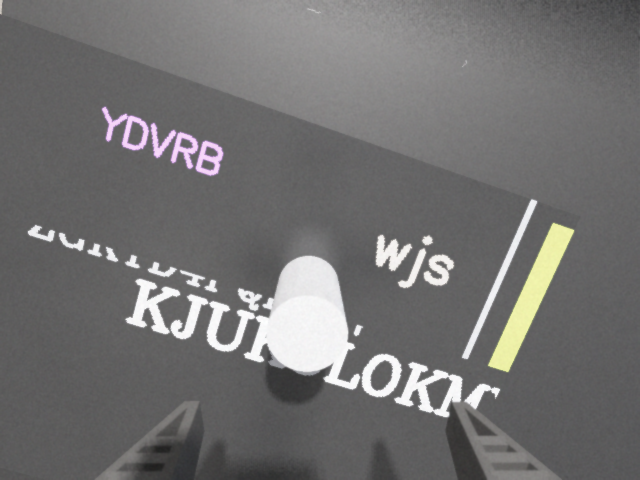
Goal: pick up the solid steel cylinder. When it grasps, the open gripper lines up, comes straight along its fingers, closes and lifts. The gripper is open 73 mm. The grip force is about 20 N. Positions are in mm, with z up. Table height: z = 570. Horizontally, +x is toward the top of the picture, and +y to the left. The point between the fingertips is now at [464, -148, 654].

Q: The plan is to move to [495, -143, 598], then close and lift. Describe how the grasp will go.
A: It's held firmly, and lifts cleanly.

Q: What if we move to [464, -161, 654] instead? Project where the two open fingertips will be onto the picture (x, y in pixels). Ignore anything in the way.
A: [247, 416] and [492, 416]

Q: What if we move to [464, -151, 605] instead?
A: [240, 342] and [419, 343]

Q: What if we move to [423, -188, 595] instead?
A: [330, 415] and [490, 415]
